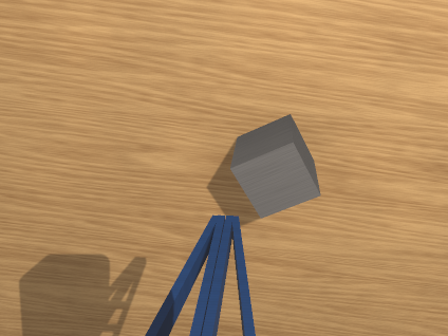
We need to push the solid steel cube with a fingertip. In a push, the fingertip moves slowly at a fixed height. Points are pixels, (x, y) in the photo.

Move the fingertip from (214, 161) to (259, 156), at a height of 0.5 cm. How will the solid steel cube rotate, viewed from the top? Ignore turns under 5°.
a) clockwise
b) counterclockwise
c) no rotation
c
